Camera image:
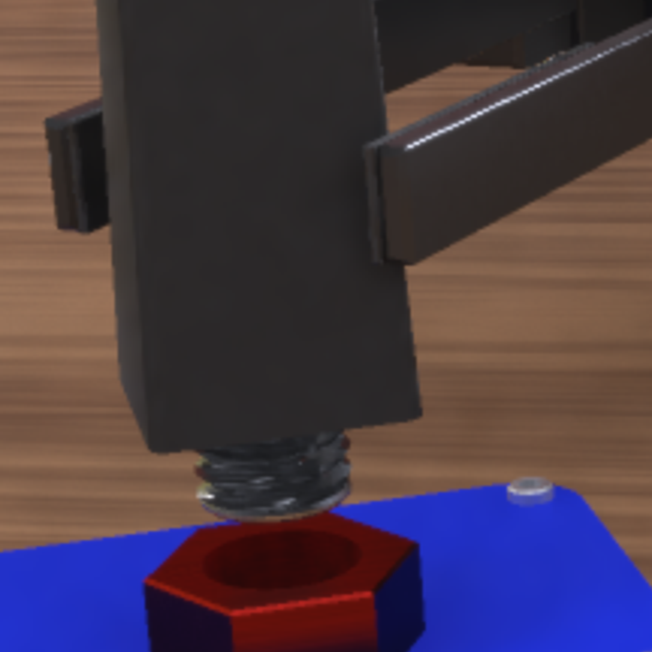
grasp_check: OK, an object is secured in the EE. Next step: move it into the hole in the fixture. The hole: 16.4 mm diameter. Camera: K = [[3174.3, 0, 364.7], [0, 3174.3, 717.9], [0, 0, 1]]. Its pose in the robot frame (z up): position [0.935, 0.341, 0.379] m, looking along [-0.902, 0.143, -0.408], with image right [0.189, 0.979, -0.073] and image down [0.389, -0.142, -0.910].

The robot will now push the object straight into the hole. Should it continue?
Yes. It's lined up and straight, so guide it straight in.
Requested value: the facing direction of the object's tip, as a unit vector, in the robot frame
[0.00, 0.00, -1.00]
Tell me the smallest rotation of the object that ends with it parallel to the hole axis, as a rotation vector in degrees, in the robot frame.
[0, 0, 0]
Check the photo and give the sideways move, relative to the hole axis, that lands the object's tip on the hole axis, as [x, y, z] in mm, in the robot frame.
[-0.1, 0.0, 0.0]
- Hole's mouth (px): (281, 559)
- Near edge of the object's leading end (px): (278, 522)
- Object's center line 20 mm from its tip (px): (258, 306)
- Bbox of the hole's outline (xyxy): [201, 529, 361, 589]
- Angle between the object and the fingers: 90°
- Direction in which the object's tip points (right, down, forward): [0.07, 0.91, 0.41]
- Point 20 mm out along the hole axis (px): (264, 371)
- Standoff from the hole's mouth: 7 mm
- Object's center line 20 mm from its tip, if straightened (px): (259, 306)
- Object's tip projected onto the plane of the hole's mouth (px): (281, 559)
